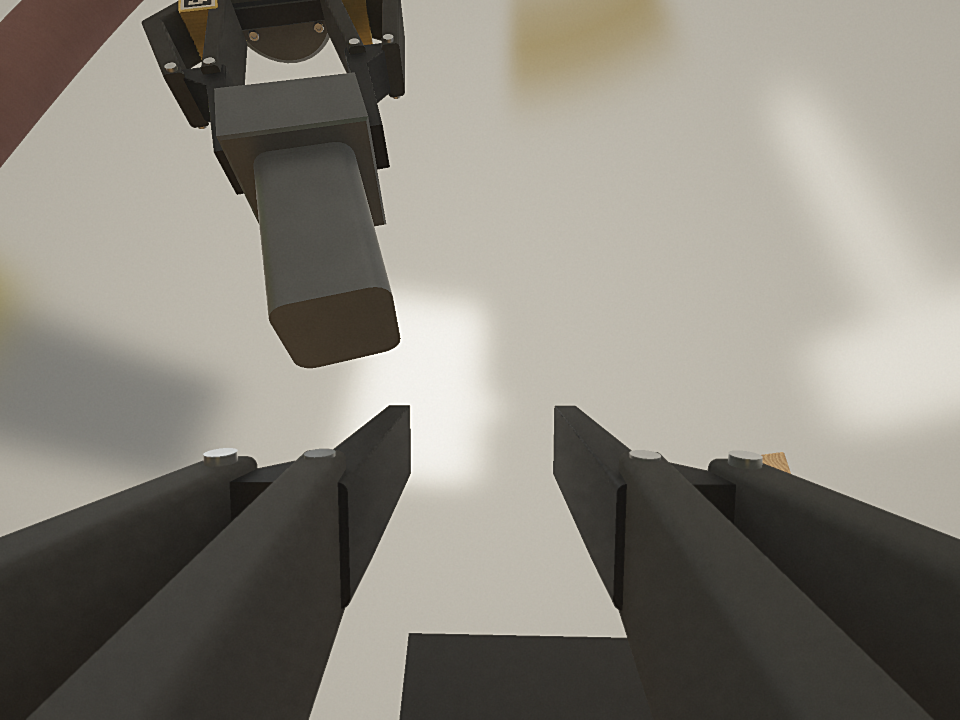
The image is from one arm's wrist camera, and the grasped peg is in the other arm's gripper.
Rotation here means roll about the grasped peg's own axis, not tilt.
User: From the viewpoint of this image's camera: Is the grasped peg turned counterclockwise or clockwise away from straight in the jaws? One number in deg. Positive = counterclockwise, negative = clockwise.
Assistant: -2
